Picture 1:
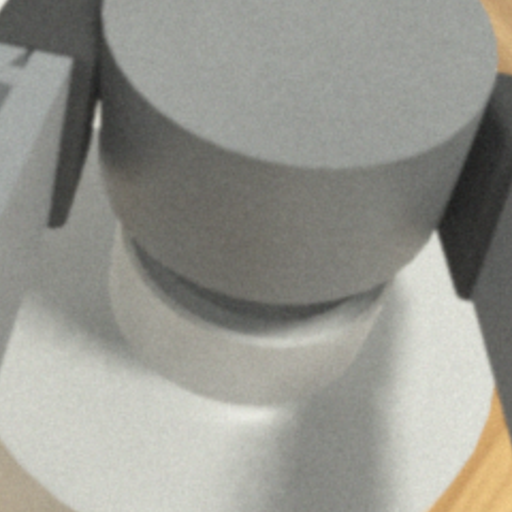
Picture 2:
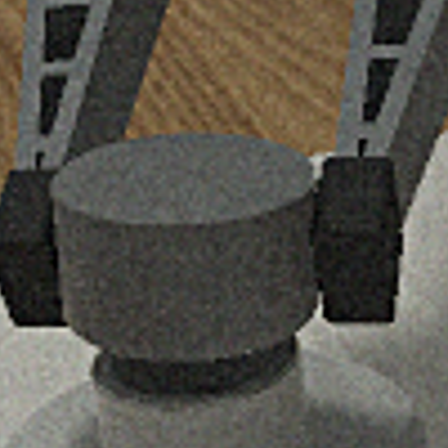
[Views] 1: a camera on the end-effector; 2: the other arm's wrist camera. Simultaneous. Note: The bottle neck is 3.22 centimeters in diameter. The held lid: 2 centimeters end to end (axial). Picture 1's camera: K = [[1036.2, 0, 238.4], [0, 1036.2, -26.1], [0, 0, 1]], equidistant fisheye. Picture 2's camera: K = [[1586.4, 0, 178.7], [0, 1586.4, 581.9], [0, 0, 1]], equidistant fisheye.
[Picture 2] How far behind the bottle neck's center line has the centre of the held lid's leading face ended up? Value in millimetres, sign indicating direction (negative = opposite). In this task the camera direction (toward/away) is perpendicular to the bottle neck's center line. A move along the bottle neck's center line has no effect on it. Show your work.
Picture 2: bottom at [190, 304], bottle neck at [194, 353]
Picture 1: bottom at [274, 159], bottle neck at [263, 223]
Let g be the gap along the axis, d the offset away from picture 2's camera, and s the offset to the right in picture 2
s ≈ 0.4 mm
In picture 2 it looks 7.3 mm out along the axis: 0.89 g + 0.46 d = 7.3
In picture 1 it looks 7.0 mm out along the axis: 0.66 g - 0.68 d - 0.34 s = 7.0
Solving: g = 9.1 mm, d = -1.7 mm
Answer: -1.7
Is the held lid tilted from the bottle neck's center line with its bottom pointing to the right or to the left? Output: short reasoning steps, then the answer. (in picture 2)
Bottom at [190, 304]
20 mm back along its center line: [184, 178]
If it were straight, that would be at [172, 179]
The difference has a component of 11.4 px to the right
At about 7.06 px/mm, that's 11.4 / 7.06 = 1.6 mm
Its tail end leans asin(1.6 / 20) = 5° that way, so its bottom points to the left
Answer: left
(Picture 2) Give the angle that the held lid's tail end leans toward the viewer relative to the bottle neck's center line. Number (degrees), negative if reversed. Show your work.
Bottom at [190, 304]
20 mm back along its center line: [184, 178]
If it were straight, that would be at [172, 179]
The difference has a component of 0.5 px away from the viewer
At about 2.52 px/mm, that's 0.5 / 2.52 = 0.2 mm
Its tail end leans asin(0.2 / 20) = 1° that way, so its bottom points toward the viewer
Answer: -1
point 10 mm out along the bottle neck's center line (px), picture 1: [283, 164]
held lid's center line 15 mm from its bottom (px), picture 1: [295, 57]
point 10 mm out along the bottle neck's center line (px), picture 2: [186, 294]
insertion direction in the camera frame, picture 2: [0.13, 0.80, 0.58]
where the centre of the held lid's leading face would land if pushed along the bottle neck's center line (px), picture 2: [197, 358]
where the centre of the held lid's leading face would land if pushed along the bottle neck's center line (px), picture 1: [257, 212]
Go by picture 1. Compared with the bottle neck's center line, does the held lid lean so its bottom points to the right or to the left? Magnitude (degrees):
right, 4°
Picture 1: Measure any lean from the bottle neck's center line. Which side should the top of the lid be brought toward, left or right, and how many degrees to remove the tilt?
Right, 4°
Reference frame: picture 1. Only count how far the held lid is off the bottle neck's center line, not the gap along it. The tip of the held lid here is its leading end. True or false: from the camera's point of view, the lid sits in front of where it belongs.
False
